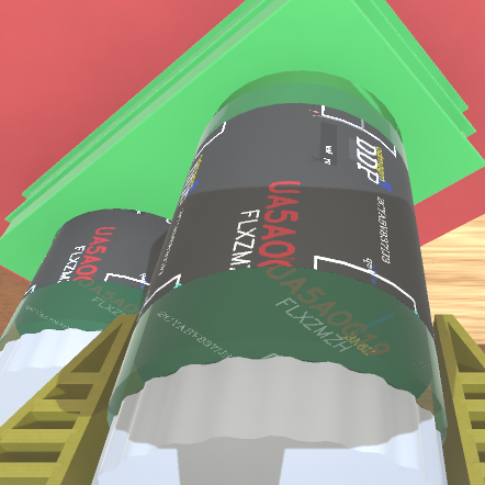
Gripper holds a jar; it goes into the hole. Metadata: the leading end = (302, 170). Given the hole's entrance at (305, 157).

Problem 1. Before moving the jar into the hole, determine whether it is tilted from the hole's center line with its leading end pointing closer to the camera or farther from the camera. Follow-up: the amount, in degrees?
1° farther
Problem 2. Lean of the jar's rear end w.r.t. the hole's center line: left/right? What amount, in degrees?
0°
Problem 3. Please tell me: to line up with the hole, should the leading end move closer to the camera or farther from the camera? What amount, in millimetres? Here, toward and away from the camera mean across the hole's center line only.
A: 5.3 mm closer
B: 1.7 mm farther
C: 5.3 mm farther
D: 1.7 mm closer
C
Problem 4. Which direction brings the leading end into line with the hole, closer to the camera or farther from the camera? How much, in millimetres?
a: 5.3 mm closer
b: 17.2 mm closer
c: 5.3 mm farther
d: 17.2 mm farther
c
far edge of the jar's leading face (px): (297, 238)
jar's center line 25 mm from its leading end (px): (297, 228)
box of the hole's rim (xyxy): [206, 70, 403, 226]
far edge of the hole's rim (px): (299, 226)
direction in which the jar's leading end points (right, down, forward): [0.00, -0.63, 0.78]
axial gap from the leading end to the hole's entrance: 13.1 mm
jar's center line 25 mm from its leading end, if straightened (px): (297, 229)
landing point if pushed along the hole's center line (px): (305, 144)
